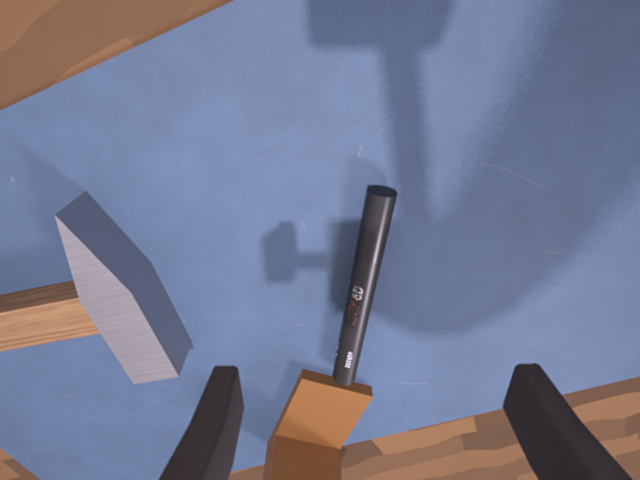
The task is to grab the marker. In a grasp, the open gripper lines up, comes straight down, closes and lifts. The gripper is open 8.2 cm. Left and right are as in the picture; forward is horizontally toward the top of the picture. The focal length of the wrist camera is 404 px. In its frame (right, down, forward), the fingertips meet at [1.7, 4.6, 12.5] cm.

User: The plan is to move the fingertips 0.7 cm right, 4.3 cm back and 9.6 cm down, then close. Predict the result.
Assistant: The fingers miss it, and close on air.

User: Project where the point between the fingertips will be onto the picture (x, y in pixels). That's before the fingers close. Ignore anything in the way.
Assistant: [363, 302]

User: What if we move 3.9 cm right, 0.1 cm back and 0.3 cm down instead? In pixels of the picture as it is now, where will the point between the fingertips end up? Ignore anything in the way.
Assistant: [497, 383]

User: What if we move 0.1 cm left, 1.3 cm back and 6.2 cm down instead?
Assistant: [354, 297]

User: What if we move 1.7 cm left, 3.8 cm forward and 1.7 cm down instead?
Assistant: [317, 253]

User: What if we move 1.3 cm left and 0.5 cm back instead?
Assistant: [330, 399]

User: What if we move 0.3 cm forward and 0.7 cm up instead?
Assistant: [377, 401]

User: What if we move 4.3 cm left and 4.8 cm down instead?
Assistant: [257, 292]

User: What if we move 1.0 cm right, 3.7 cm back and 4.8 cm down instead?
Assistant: [379, 358]

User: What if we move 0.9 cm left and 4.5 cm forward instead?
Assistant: [352, 265]
